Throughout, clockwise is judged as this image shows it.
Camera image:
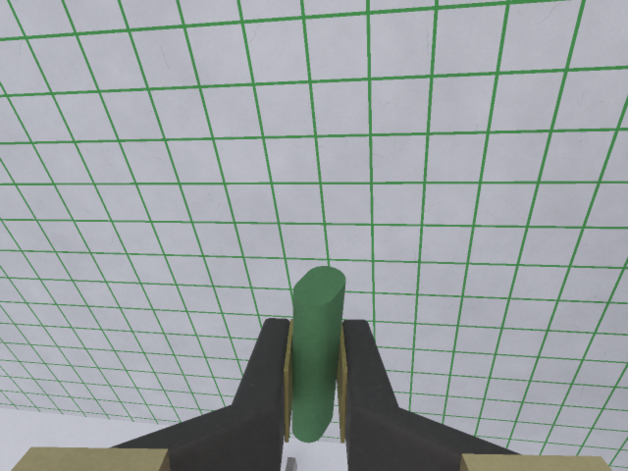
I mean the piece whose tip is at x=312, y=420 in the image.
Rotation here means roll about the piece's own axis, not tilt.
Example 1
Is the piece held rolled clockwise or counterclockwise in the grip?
clockwise
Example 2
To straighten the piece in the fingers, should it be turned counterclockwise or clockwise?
counterclockwise
